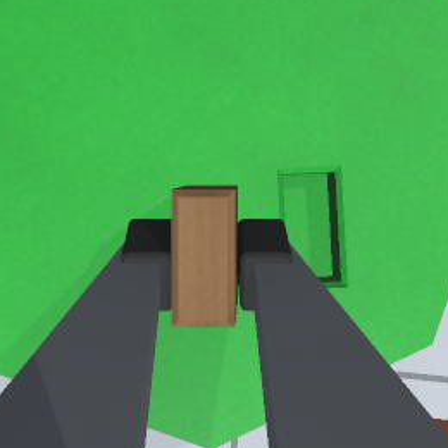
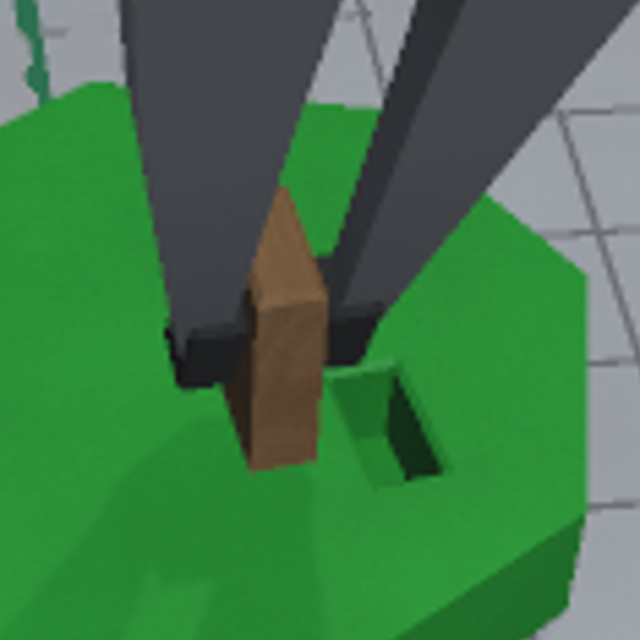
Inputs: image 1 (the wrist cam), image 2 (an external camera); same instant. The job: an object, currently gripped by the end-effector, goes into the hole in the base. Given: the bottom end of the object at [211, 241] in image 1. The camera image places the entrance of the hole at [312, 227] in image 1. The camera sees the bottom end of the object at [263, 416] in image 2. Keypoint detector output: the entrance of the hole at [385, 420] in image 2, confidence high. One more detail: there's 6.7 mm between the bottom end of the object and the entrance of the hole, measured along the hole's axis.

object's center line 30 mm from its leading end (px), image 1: [202, 259]
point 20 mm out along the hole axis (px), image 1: [325, 231]
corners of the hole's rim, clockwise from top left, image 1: [283, 173], [335, 171], [341, 281], [289, 284]
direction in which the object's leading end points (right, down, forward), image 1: [0.04, -0.02, 1.00]
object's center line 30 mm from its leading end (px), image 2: [272, 242]
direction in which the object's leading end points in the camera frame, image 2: [-0.02, 0.67, 0.74]
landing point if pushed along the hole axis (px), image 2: [260, 453]
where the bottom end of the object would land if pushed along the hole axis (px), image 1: [212, 240]
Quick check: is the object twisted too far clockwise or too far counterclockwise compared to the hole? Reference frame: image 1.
clockwise
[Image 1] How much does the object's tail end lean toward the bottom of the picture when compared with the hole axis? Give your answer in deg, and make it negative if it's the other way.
2
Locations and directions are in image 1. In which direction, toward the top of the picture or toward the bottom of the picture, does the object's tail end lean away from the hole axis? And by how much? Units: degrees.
down, 2 degrees
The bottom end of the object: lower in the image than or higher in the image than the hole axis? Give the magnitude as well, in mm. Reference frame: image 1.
lower, 2.0 mm
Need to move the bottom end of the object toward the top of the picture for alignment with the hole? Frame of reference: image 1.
yes
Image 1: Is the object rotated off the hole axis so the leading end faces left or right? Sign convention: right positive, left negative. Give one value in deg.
2
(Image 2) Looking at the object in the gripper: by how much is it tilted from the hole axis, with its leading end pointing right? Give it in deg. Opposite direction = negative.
1
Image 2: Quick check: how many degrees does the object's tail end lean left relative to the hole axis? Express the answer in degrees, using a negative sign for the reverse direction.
1
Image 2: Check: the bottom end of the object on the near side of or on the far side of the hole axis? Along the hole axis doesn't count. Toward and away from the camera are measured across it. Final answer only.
near side
